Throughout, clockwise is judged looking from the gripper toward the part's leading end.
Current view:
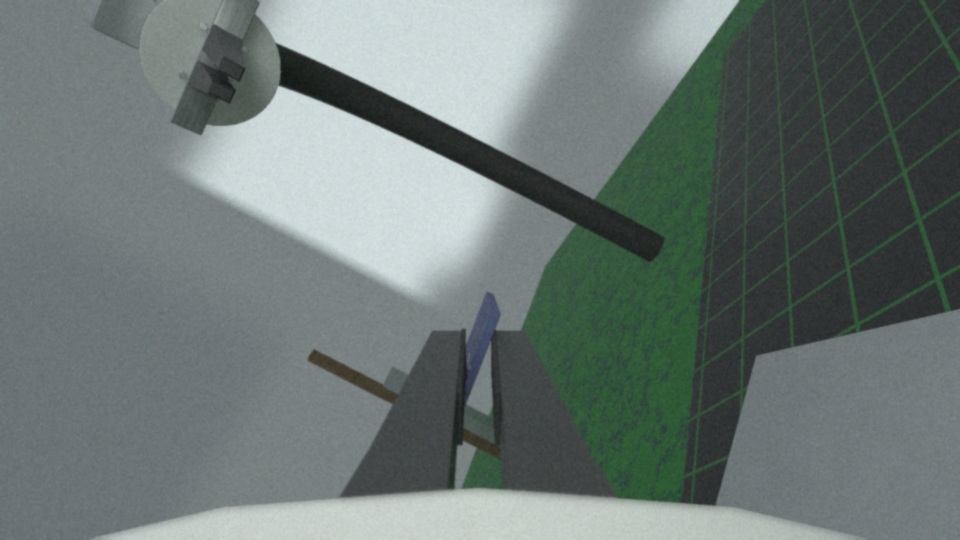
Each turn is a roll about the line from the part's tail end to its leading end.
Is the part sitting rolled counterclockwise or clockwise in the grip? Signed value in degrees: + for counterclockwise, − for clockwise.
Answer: -21

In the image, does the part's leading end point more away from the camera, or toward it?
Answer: Away

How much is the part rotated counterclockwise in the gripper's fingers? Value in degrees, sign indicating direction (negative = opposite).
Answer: -21
